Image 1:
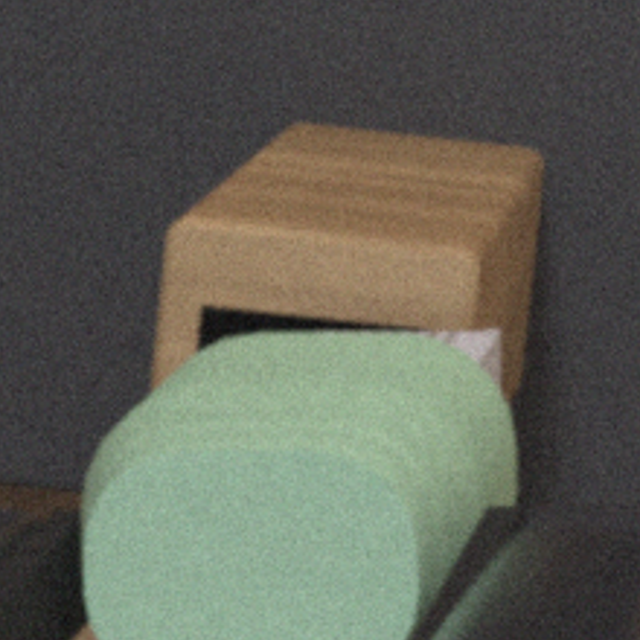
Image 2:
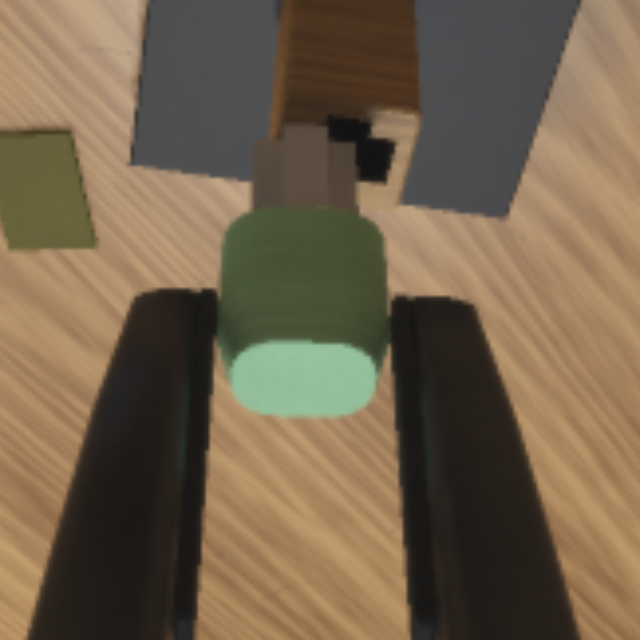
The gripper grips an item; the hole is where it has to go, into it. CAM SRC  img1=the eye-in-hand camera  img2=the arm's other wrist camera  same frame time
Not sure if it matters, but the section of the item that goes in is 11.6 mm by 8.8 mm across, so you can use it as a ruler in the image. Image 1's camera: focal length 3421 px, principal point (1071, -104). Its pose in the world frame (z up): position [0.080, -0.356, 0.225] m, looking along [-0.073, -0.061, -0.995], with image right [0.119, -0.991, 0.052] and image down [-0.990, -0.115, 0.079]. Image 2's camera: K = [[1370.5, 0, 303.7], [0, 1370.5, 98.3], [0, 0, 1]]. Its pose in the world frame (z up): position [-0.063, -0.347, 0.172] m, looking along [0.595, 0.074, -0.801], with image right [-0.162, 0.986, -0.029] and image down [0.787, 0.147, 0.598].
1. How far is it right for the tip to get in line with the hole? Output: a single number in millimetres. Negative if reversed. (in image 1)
-4.5

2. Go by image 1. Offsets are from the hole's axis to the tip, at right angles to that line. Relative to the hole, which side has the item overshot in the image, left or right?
Right

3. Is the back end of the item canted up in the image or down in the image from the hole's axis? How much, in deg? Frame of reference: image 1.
0°

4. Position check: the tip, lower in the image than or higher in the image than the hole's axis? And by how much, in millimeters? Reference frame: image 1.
lower, 0.3 mm

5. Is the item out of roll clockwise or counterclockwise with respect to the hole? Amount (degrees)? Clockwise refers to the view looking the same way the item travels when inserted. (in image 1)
counterclockwise, 7°

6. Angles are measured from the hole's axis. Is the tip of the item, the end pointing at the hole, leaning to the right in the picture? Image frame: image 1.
Yes

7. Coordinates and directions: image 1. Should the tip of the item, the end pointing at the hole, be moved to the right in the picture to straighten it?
No
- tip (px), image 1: (389, 393)
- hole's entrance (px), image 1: (308, 381)
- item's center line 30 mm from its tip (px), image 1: (267, 551)
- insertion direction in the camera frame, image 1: [-0.05, -0.08, 1.00]
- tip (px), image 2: (303, 161)
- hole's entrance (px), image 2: (341, 155)
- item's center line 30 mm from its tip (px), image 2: (303, 354)
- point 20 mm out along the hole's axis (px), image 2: (340, 275)
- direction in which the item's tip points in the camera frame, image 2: [0.00, -0.60, 0.80]
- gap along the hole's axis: 1.7 mm
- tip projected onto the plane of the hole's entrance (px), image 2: (304, 151)
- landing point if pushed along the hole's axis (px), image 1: (394, 385)

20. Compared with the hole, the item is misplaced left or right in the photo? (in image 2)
Left

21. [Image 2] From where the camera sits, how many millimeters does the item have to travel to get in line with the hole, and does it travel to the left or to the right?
4.4 mm, to the right
